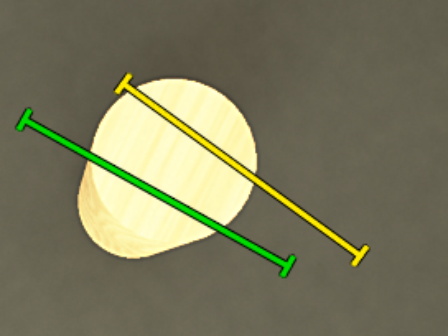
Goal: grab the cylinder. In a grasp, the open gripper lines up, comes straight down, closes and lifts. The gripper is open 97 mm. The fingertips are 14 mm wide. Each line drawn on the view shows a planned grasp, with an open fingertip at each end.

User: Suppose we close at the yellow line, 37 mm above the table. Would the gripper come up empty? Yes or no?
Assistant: Yes
